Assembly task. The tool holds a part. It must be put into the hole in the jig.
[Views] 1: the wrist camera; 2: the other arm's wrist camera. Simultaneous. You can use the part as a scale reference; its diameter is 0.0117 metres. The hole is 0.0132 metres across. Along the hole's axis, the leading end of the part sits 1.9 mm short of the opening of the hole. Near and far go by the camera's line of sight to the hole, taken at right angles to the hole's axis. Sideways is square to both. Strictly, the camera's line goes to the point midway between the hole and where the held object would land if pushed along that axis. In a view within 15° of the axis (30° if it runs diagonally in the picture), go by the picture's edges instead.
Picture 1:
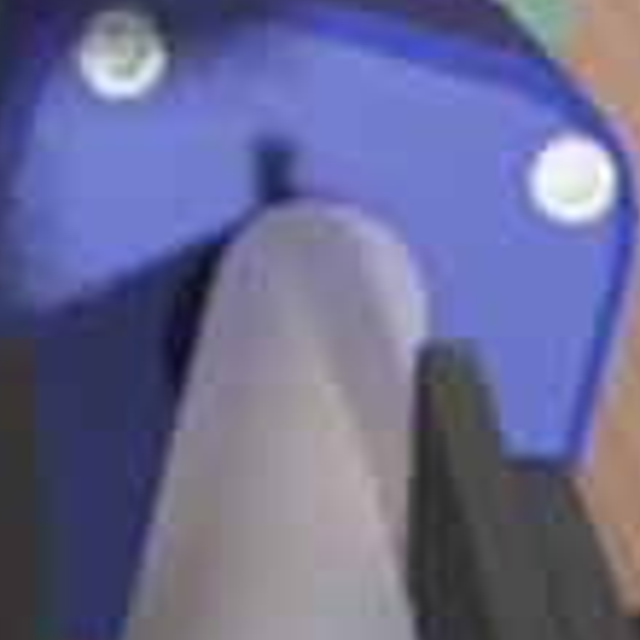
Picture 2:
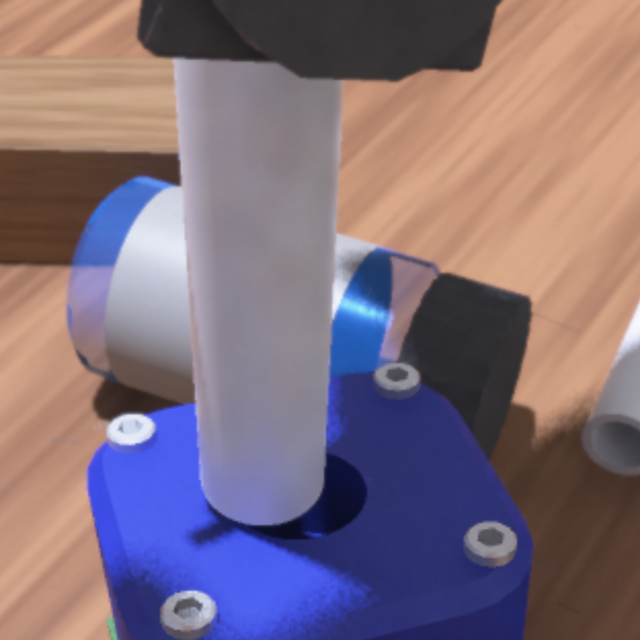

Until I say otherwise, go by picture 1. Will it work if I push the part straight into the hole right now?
Not yet. Tilt the part's tail end 8 degrees right and 5 degrees away from the camera, pivoting on its tip. Move the part 0.29 cm left and 0.18 cm away from the camera. Then slide it straight in.
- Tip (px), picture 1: (318, 306)
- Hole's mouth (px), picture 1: (278, 345)
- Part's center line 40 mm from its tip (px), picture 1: (285, 564)
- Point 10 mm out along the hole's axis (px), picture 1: (301, 406)
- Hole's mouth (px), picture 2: (299, 493)
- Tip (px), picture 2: (262, 477)
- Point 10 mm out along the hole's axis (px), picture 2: (294, 410)
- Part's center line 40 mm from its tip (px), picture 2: (260, 116)
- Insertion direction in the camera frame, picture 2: [-0.01, 0.73, 0.69]
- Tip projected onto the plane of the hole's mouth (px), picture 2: (263, 492)
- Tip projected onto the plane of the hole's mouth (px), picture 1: (314, 296)

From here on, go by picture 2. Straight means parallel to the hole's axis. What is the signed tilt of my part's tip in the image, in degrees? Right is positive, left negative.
-3°

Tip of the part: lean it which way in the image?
Right

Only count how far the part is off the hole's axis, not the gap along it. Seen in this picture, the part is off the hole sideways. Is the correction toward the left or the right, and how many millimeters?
Toward the right, 3.4 mm

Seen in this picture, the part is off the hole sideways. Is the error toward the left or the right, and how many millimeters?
Toward the left, 3.4 mm
